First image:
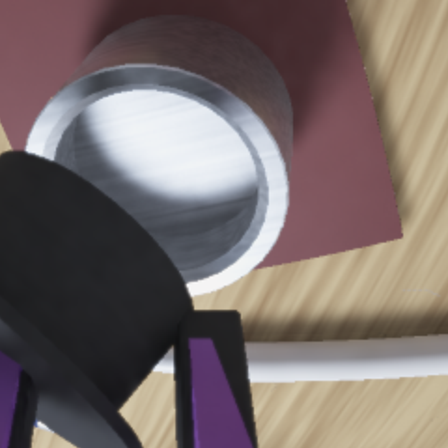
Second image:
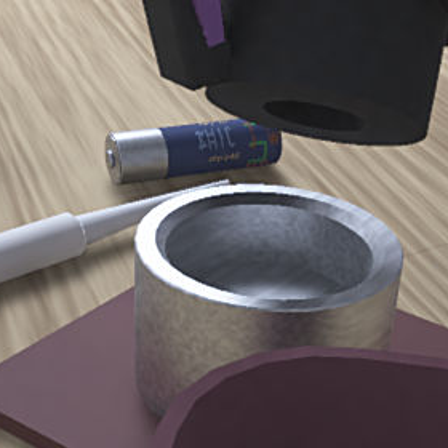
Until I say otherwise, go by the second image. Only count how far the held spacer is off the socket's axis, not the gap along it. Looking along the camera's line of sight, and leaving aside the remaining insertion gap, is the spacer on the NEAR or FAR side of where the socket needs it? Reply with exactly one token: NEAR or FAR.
NEAR
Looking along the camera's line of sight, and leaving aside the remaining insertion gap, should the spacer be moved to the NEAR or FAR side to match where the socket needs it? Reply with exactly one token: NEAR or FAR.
FAR
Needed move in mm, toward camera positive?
-1 mm
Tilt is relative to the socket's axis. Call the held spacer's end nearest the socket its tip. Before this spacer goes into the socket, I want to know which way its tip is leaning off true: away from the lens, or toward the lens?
Toward the lens
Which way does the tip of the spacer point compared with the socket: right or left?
Left
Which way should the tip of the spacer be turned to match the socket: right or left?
Right
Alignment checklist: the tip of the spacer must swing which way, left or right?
right
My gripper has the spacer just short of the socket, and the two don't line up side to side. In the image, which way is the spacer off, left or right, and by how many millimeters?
Right, 6 mm
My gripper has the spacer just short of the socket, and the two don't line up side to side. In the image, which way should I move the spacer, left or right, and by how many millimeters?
Left, 6 mm
